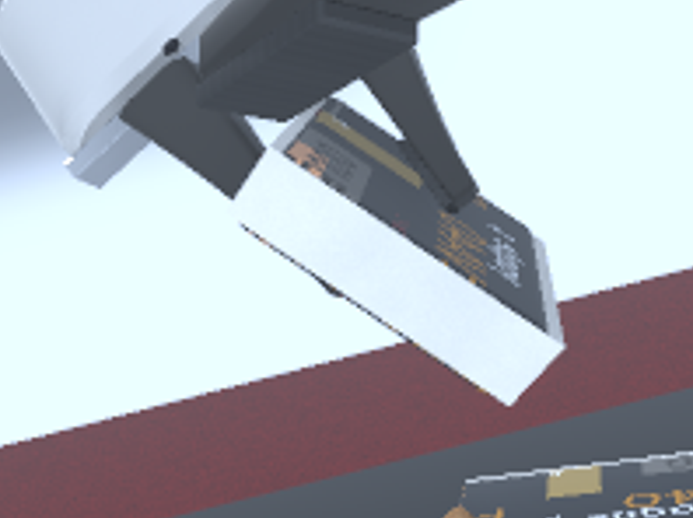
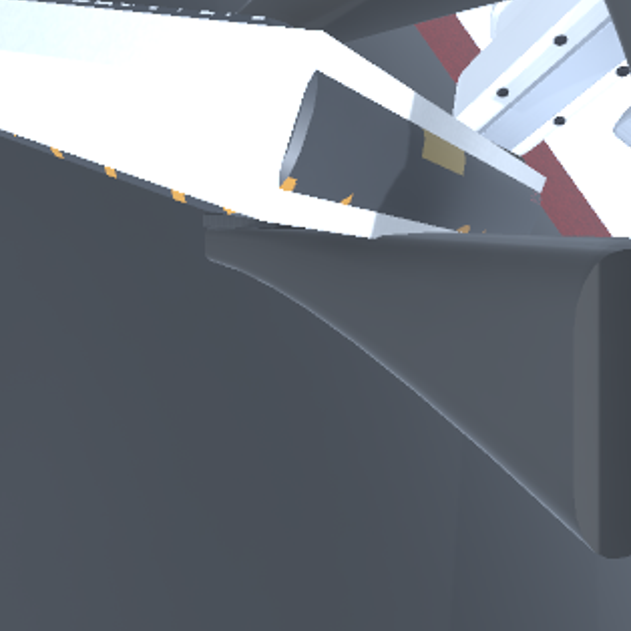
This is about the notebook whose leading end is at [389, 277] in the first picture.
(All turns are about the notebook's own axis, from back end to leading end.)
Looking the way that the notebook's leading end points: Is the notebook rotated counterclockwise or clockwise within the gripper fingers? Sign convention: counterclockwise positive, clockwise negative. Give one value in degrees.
-17

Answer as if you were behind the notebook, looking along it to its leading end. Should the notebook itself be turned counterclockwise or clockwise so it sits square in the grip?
counterclockwise

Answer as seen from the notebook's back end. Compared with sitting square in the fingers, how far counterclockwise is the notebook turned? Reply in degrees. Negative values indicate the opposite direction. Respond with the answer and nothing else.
-17

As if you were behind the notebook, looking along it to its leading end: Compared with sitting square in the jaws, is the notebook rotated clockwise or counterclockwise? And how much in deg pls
clockwise, 17 degrees
